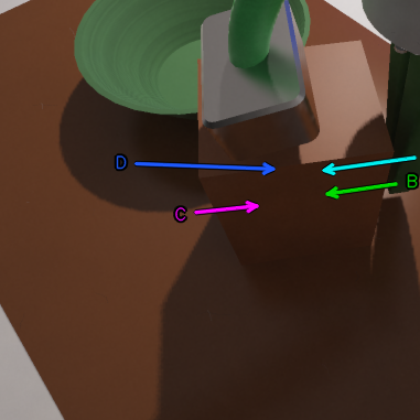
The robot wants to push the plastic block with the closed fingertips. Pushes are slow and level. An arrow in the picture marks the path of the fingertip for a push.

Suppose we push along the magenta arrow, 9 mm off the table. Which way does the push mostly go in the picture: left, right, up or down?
right

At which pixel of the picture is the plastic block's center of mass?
(295, 163)

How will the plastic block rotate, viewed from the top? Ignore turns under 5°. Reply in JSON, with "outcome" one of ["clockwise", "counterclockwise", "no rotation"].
{"outcome": "no rotation"}
